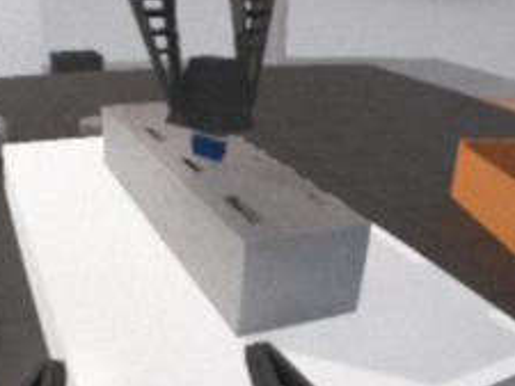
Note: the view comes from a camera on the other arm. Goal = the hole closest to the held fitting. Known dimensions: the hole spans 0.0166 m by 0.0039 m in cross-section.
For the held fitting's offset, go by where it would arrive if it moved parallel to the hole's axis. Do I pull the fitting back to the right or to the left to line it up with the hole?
left
